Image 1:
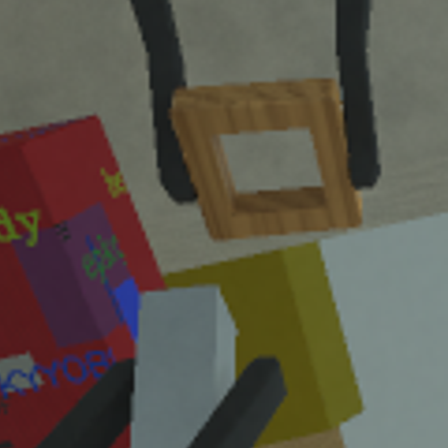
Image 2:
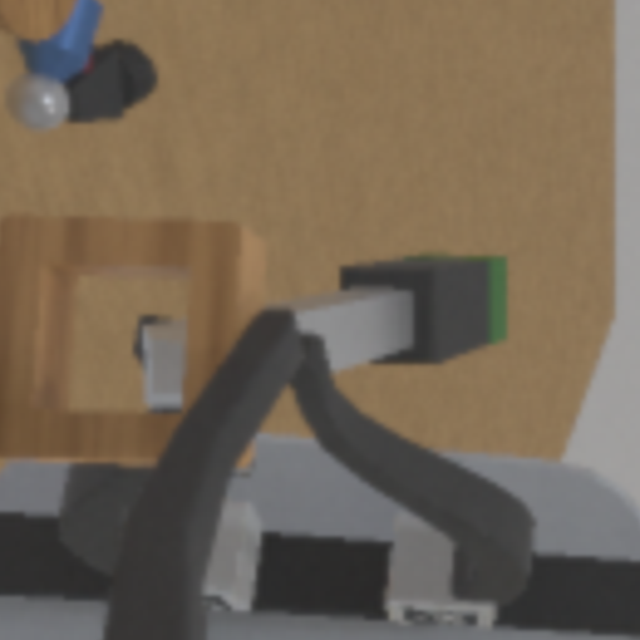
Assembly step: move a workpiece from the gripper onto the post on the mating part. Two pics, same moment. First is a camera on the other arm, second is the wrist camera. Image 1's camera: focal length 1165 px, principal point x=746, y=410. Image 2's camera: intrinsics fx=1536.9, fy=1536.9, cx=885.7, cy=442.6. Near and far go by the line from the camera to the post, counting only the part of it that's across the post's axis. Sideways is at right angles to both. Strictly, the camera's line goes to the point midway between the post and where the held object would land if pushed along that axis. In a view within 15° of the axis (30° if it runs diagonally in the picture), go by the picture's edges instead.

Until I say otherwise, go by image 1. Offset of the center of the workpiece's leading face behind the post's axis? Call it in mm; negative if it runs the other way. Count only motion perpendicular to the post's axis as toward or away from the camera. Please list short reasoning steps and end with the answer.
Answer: Image 1: leading end at x=270, y=172, post at x=190, y=302
Image 2: leading end at x=143, y=348, post at x=178, y=368
Let g be the gap along the axis, d the offset away from image 1's camera, and s the offset to the right in image 1
s ≈ 8.1 mm
In image 1 it looks 16.2 mm out along the axis: 0.78 g - 0.62 d + 0.02 s = 16.2
In image 2 it looks -2.2 mm across the axis (down is positive): -1.0 d + 0.02 s = -2.2
Solving: g = 22.4 mm, d = 2.4 mm
So: +2.4
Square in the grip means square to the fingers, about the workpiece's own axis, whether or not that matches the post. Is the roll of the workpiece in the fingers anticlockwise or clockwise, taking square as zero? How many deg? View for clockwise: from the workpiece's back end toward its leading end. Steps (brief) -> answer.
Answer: Across its leading end, its midline runs from x=189, y=179 to x=349, y=166
Square in the fingers, that would run from x=189, y=179 to x=349, y=166
So it's rolled about 0°
So: 0 degrees
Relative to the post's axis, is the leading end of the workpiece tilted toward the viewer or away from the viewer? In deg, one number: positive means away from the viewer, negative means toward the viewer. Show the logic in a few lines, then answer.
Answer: Leading end at x=270, y=172
10 mm back along its center line: x=274, y=130
If it were straight, that would be at x=270, y=114
The difference has a component of 14.0 px away from the viewer
At about 5.9 px/mm, that's 14.0 / 5.9 = 2.4 mm
Its back end leans asin(2.4 / 10) = 14° that way, so its leading end points toward the viewer
So: -14
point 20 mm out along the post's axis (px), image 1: x=195, y=165
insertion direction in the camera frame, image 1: [0.21, 0.83, -0.51]
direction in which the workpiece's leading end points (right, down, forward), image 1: [0.24, 0.68, -0.70]
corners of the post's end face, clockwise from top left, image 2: x=150, y=340, x=204, y=342, x=207, y=395, x=152, y=394
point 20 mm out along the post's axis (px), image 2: x=67, y=395
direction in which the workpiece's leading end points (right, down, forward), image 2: [-0.01, 0.09, 1.00]
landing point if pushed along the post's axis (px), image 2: x=256, y=324
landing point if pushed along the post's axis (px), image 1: x=271, y=318
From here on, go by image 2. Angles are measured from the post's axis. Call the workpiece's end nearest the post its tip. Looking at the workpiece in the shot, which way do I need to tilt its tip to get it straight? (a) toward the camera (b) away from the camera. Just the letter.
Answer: a
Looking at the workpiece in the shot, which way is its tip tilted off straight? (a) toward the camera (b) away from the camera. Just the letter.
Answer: b
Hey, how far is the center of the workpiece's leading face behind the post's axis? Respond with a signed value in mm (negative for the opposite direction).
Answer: -8.1
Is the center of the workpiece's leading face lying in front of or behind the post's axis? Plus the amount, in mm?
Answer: in front, 8.1 mm
